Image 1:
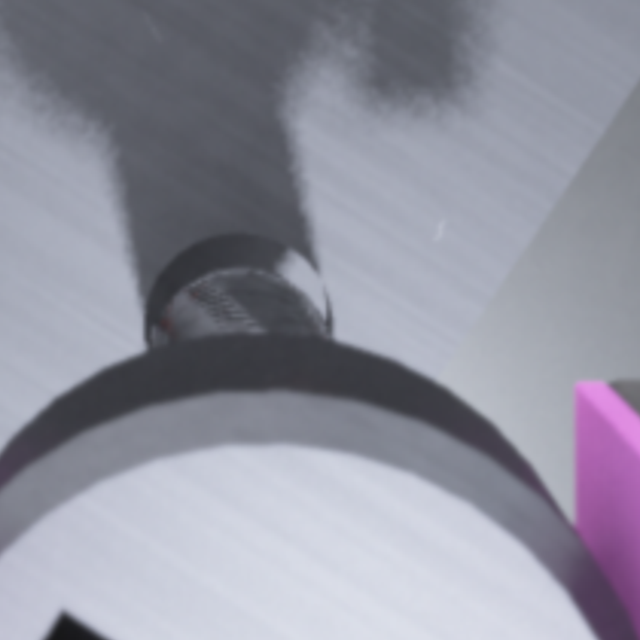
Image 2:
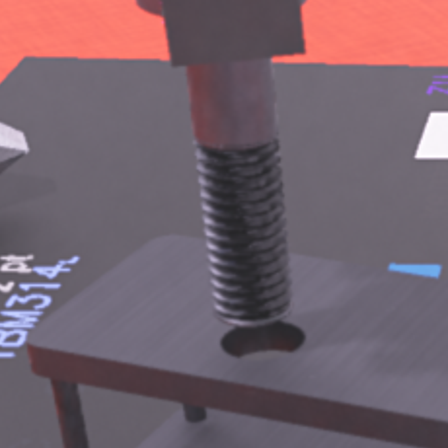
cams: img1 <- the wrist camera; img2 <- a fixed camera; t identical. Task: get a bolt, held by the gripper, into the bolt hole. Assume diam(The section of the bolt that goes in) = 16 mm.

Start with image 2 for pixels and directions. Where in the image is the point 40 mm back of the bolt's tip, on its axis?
x=234, y=115
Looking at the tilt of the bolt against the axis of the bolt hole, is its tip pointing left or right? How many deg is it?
left, 1 deg
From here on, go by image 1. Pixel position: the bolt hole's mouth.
x=237, y=327
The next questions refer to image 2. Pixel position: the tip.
x=253, y=311
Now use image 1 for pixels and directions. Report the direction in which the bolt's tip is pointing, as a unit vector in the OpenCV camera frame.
[0.06, -0.08, 1.00]
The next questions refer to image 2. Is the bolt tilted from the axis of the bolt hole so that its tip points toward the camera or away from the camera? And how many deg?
toward, 1 deg
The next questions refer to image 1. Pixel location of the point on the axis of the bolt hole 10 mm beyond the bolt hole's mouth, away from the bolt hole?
x=242, y=355
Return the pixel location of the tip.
x=241, y=358
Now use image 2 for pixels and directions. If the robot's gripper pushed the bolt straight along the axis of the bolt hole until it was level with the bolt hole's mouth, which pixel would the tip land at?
x=257, y=340
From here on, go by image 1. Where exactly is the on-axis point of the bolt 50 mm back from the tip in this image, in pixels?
x=254, y=568
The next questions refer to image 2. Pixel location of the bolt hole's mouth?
x=263, y=339
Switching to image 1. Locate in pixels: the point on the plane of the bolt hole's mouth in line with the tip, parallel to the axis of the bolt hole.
x=239, y=340
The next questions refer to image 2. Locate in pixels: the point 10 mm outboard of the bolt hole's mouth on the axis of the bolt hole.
x=257, y=294
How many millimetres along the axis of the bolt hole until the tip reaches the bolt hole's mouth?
6.6 mm
